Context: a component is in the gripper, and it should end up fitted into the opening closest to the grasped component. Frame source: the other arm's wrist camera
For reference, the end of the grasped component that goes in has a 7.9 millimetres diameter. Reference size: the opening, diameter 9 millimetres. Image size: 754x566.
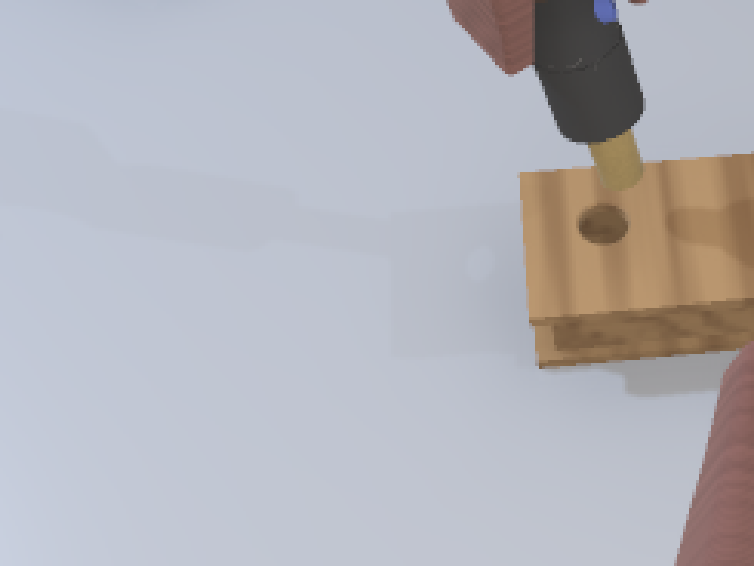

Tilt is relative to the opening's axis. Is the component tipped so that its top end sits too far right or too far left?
left

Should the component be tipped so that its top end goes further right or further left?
right

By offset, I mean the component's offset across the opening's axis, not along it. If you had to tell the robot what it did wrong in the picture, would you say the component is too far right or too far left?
I'd say it's too far right.

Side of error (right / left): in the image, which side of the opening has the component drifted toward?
Right

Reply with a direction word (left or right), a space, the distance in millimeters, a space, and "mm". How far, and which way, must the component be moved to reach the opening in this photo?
left 4 mm

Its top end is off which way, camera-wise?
Away from the camera.

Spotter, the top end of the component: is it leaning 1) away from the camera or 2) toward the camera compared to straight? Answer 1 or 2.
1

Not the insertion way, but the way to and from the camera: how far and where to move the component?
2 mm closer to the camera

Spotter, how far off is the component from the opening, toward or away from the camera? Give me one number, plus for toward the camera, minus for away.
-2 mm

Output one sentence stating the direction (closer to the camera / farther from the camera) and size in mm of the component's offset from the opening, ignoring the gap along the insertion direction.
The component is 2 mm farther from the camera.
